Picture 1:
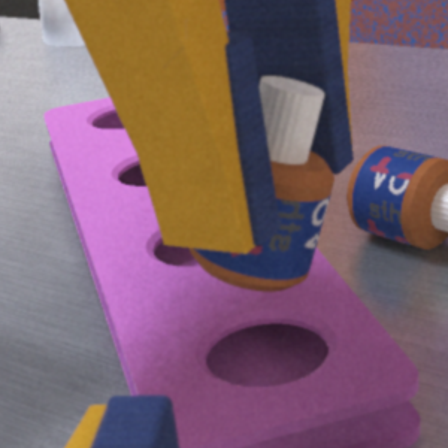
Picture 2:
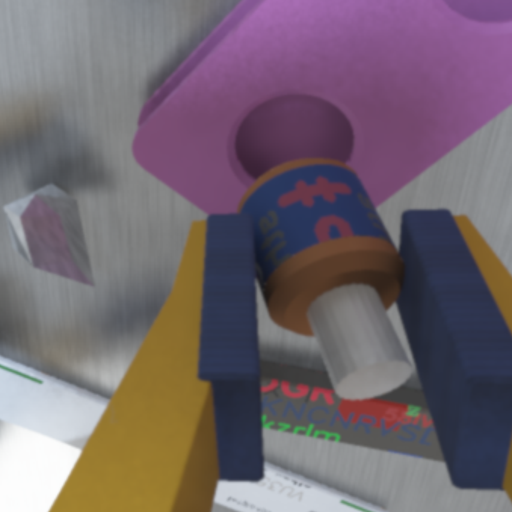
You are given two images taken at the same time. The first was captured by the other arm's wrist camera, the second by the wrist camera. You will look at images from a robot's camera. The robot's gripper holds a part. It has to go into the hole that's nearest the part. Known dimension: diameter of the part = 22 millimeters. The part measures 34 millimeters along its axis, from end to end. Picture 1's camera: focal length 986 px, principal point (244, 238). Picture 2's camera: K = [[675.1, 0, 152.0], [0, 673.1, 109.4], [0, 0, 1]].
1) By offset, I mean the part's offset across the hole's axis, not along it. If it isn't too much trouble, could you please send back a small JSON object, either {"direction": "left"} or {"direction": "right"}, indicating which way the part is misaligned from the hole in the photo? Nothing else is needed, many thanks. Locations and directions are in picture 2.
{"direction": "left"}
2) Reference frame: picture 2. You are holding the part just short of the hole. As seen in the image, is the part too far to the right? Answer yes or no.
No
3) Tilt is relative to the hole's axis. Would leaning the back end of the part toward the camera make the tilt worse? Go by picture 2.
No
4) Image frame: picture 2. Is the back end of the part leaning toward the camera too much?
No
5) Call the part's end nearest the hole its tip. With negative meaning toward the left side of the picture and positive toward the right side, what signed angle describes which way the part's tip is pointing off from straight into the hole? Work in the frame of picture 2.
-12°
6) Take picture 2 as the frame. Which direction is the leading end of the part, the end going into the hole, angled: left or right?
left
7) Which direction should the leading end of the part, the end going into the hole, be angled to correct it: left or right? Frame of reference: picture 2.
right
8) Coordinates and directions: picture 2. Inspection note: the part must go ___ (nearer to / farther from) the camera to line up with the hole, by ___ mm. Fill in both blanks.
Farther from, 1.6 mm
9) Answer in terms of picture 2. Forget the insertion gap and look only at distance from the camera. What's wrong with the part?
Too close to the camera.
